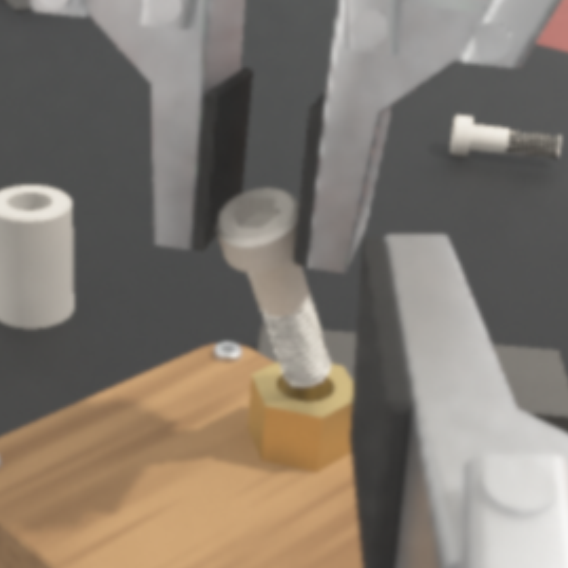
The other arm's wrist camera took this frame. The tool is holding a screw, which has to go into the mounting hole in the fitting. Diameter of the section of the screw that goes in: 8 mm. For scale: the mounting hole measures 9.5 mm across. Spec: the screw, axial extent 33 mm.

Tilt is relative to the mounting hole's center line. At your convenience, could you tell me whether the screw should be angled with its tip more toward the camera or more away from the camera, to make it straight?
Toward

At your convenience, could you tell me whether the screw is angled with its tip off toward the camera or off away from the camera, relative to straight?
Away

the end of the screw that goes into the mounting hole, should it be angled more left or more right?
left

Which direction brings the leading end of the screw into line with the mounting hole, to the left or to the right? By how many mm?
0.0 mm

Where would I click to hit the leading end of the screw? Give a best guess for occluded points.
(307, 369)

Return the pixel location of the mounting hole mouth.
(305, 385)

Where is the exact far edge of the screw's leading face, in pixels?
(306, 352)

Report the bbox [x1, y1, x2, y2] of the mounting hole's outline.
[276, 369, 334, 401]

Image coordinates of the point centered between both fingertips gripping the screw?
(264, 235)

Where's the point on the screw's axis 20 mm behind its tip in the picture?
(278, 280)

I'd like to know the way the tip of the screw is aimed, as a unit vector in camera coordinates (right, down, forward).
[0.25, 0.71, 0.65]

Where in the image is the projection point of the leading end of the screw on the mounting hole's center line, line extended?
(307, 368)

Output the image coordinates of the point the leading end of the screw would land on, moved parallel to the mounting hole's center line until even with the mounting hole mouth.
(305, 386)

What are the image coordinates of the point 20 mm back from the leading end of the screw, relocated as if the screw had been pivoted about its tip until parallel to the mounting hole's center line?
(317, 258)
